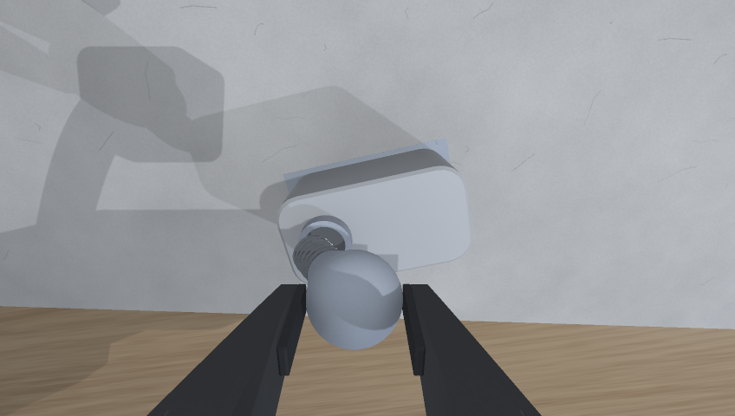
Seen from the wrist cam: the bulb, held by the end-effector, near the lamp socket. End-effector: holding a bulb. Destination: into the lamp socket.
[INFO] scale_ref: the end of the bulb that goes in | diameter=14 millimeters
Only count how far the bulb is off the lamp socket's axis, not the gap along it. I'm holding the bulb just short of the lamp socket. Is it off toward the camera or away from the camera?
It's off away from the camera.

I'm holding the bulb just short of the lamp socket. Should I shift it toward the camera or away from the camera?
I should shift it toward the camera.

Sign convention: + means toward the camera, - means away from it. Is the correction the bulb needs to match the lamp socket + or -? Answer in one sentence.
The correction is +.

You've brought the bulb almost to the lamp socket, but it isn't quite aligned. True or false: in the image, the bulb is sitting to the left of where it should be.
True

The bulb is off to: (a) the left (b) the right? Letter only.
a

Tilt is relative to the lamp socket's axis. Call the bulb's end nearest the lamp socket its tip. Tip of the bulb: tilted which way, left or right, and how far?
30° to the left

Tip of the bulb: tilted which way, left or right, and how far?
30° to the left
